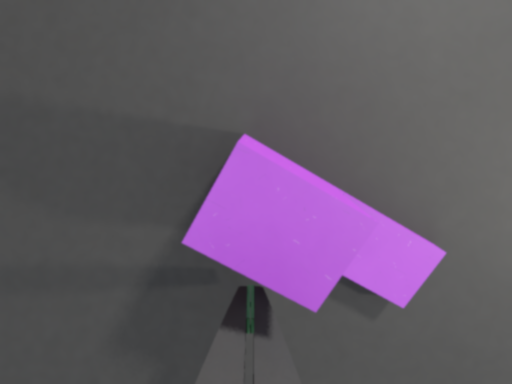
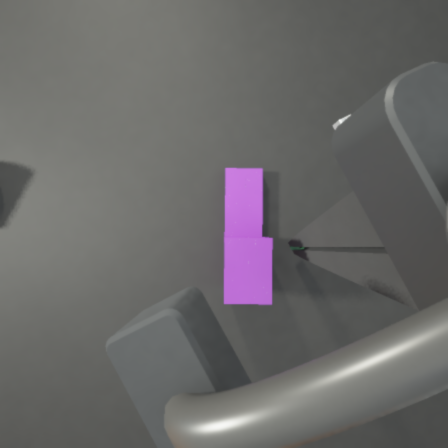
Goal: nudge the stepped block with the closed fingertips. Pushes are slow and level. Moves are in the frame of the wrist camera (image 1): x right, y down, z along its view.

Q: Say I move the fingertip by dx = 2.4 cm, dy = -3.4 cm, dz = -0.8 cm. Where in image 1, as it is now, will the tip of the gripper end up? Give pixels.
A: [299, 228]

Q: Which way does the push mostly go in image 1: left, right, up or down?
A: up

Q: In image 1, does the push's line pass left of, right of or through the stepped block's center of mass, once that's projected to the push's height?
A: Right of it

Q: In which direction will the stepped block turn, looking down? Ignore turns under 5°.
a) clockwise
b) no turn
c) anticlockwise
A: c
